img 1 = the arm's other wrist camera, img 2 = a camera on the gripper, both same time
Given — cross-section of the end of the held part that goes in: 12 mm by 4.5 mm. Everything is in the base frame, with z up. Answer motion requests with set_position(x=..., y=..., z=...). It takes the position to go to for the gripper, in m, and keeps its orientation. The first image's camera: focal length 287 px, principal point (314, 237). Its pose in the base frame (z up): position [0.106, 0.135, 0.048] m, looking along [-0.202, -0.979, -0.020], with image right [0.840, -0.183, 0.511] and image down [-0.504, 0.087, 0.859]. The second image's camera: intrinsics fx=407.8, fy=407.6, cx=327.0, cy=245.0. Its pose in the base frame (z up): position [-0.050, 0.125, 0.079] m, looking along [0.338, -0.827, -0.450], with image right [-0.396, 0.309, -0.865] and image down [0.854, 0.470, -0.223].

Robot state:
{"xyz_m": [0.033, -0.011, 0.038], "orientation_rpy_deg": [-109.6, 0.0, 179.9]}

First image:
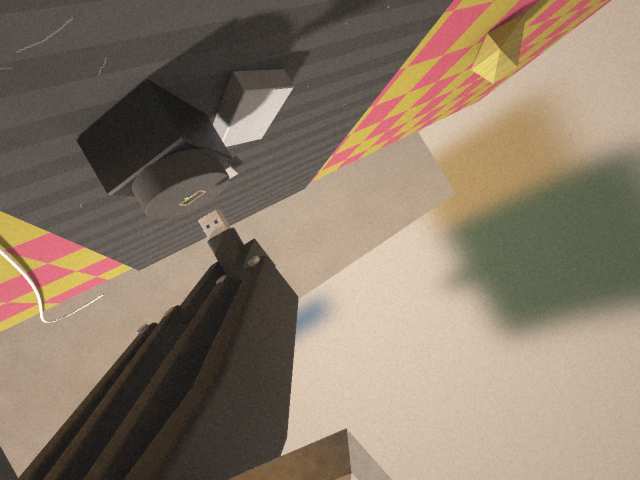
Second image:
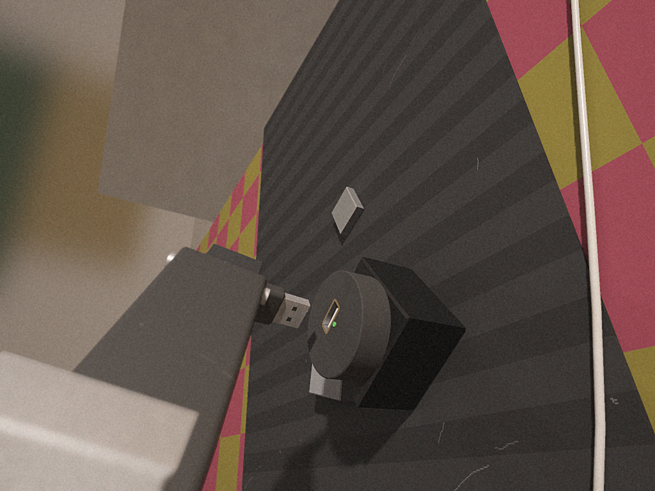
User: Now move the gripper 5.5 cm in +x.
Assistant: set_position(x=0.088, y=-0.011, z=0.038)
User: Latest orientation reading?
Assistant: [-109.6, 0.0, 179.9]
